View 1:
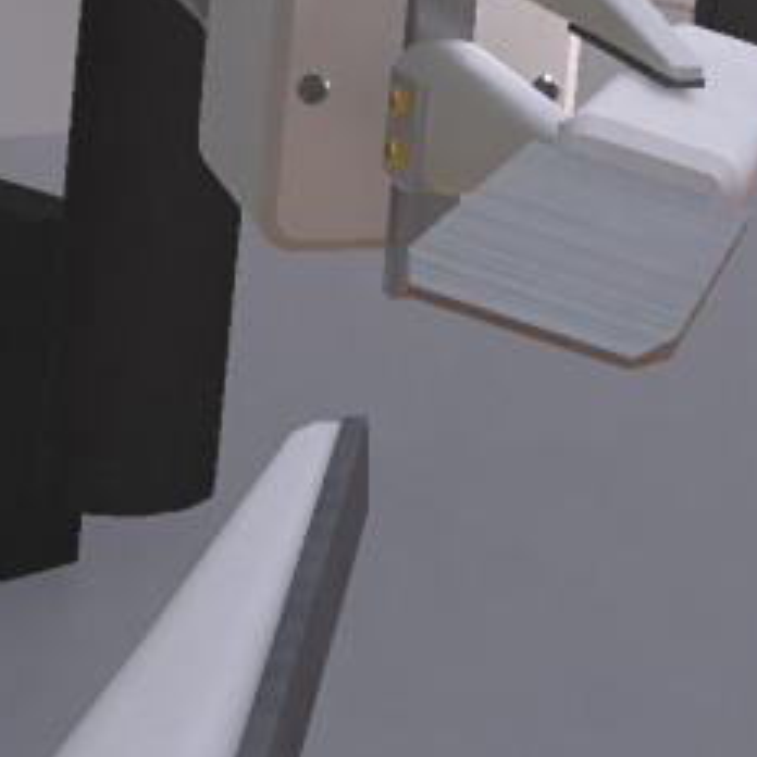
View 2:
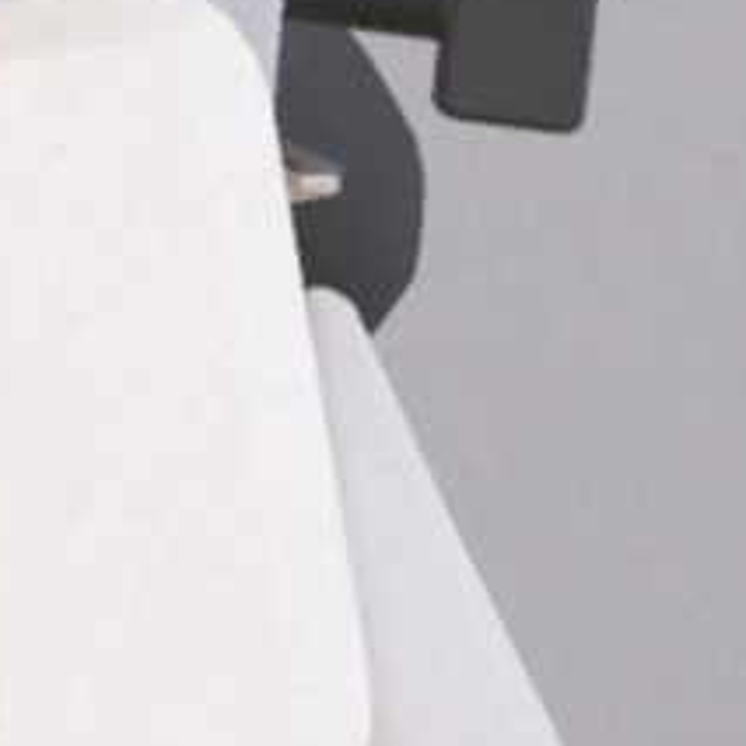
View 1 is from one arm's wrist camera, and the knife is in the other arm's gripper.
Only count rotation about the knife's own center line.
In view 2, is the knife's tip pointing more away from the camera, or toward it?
Away

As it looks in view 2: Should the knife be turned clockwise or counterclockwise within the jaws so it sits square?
Clockwise

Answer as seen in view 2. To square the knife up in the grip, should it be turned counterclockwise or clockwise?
Clockwise

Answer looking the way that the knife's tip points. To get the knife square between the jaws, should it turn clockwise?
Yes
